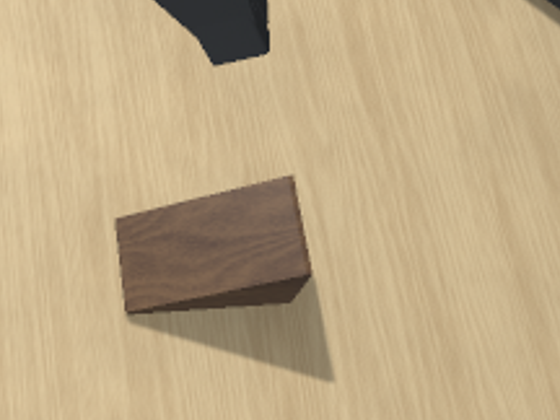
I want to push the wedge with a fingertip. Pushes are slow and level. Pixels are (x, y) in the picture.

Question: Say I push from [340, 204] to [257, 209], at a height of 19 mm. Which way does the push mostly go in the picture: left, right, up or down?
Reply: left

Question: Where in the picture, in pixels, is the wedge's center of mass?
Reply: [228, 249]

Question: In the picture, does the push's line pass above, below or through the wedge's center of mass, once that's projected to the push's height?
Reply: Above it

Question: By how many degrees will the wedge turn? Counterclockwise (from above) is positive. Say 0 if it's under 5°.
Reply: 13
